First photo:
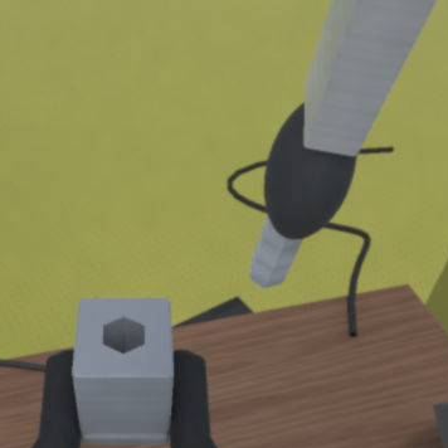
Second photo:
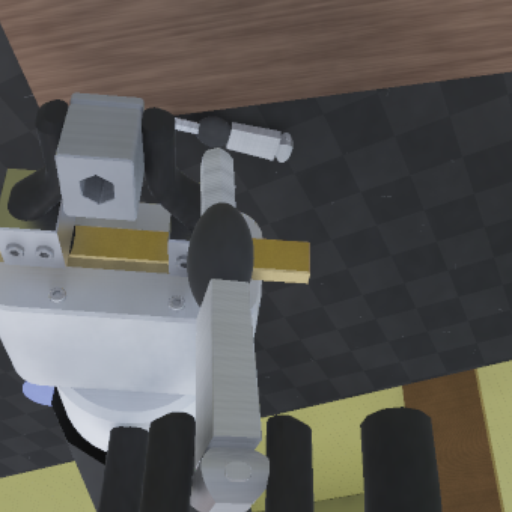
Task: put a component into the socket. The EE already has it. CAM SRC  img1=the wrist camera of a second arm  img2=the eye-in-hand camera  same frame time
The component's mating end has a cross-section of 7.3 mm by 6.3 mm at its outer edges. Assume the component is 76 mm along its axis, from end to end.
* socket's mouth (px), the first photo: (123, 333)
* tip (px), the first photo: (264, 277)
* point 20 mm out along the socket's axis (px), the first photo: (121, 248)
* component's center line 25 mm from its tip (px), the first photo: (305, 177)
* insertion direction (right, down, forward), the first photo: [0.00, 0.68, 0.73]
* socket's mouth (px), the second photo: (97, 190)
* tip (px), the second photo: (216, 156)
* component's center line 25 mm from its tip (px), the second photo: (219, 254)
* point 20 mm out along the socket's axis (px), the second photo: (83, 255)
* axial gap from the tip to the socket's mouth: 1.2 mm
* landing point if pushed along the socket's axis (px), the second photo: (216, 152)
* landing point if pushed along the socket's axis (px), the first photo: (263, 281)
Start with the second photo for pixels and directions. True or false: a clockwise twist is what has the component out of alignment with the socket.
True
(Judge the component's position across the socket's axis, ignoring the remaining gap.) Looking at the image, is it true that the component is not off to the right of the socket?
No
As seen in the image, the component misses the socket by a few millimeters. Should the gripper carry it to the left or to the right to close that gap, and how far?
To the left, 24.2 mm
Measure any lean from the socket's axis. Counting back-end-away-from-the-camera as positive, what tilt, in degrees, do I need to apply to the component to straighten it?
-7 degrees
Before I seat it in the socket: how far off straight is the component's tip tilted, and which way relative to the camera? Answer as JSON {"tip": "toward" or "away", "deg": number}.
{"tip": "toward", "deg": 7}
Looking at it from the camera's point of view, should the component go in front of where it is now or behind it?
behind
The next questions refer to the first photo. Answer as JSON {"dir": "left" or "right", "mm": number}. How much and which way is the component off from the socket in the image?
{"dir": "right", "mm": 24.3}
